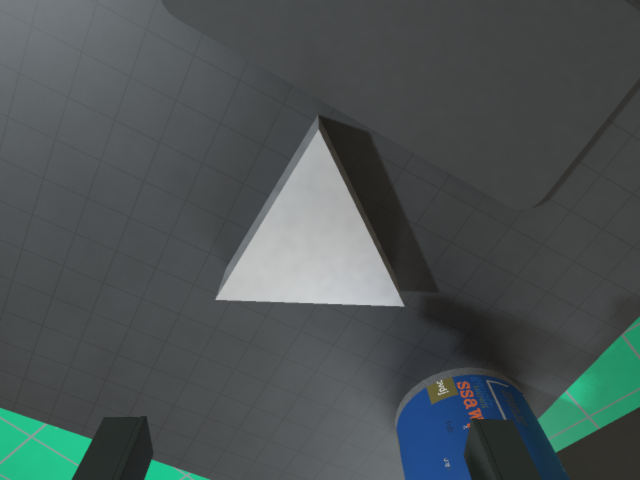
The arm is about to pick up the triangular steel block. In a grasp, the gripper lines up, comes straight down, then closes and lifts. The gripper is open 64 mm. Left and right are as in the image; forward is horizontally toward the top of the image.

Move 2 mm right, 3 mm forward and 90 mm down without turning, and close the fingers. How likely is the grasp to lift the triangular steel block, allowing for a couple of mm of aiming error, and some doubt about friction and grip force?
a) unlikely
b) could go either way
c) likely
b

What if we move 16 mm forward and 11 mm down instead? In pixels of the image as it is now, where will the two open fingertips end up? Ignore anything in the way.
(155, 334) and (462, 337)
